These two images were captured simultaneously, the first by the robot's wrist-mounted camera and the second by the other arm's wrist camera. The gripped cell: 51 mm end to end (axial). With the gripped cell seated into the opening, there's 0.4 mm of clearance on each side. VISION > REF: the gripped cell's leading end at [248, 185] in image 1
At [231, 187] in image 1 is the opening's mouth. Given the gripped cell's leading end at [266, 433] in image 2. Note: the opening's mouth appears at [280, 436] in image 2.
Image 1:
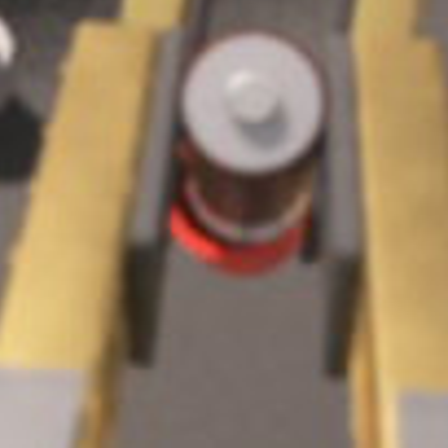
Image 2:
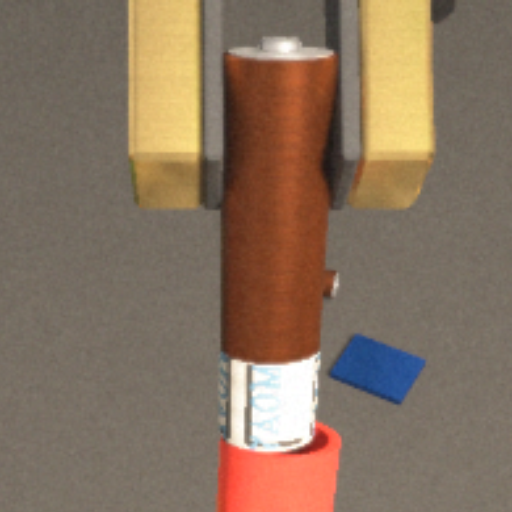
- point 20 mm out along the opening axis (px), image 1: [222, 168]
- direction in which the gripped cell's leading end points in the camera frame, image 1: [0.04, 0.17, 0.98]
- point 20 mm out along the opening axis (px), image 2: [291, 301]
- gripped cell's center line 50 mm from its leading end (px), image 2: [280, 51]
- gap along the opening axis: 0.6 mm
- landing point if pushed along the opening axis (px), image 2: [266, 436]
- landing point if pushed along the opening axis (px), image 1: [248, 185]

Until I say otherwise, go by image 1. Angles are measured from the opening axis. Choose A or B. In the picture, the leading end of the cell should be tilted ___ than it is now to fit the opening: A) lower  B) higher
B

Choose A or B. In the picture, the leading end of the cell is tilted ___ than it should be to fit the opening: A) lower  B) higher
A

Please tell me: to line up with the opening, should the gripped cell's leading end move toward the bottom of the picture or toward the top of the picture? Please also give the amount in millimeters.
down, 0.2 mm

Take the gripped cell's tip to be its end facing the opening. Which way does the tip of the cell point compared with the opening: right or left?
Left

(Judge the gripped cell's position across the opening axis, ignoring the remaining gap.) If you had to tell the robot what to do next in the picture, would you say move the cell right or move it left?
I'd say move it left.

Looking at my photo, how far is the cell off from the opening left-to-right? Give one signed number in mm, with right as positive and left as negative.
+2.1 mm

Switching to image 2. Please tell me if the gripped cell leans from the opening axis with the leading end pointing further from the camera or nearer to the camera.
further

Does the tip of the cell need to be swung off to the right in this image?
No.

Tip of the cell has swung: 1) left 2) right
2
